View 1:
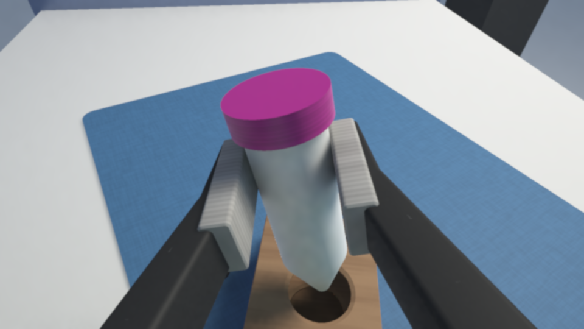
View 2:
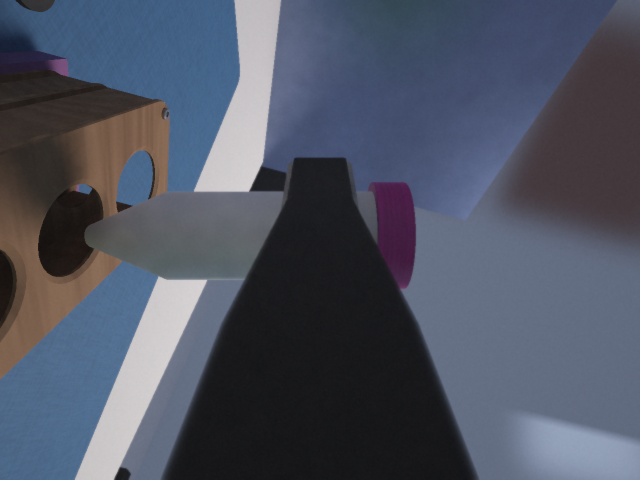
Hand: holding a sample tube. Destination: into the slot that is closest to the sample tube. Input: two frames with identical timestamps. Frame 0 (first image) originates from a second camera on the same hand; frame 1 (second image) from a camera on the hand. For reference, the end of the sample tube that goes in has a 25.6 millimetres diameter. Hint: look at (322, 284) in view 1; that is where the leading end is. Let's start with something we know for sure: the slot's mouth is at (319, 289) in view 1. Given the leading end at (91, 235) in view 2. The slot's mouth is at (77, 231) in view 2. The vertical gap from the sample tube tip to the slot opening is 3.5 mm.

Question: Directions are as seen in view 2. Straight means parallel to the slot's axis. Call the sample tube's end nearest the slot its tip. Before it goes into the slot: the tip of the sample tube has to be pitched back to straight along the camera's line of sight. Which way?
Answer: Toward the lens
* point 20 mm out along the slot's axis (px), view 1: (324, 265)
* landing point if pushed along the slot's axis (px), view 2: (79, 232)
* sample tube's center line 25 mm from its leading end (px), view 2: (177, 235)
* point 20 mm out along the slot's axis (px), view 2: (146, 248)
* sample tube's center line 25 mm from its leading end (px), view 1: (313, 246)
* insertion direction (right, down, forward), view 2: [-0.97, -0.25, -0.04]
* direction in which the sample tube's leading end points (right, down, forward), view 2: [-1.00, 0.00, 0.00]
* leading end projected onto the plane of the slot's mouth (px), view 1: (321, 288)
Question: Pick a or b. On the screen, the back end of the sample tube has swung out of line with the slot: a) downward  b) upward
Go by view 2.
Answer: b
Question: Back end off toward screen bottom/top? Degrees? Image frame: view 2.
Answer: Toward screen top, 14°
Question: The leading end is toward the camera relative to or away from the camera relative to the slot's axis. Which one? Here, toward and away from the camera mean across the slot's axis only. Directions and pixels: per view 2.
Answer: away
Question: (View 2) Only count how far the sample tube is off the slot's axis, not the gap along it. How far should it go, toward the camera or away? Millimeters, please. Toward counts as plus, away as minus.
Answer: +0.9 mm
